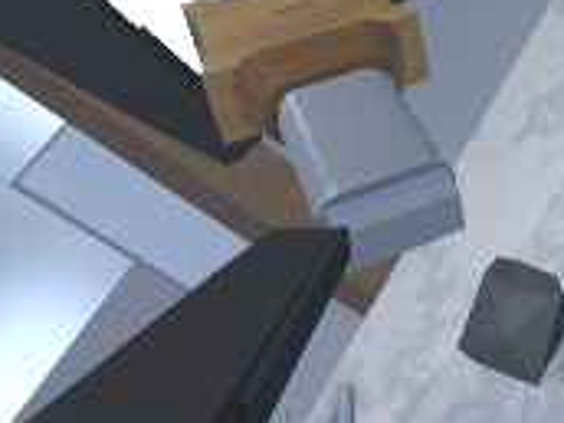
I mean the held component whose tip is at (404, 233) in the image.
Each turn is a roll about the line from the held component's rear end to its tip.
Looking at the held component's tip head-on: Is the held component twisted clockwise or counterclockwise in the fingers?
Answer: clockwise
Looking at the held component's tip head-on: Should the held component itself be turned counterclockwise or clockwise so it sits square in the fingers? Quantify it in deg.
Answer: counterclockwise, 31°
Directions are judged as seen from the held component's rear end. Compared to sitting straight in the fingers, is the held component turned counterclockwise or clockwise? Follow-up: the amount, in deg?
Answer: counterclockwise, 31°
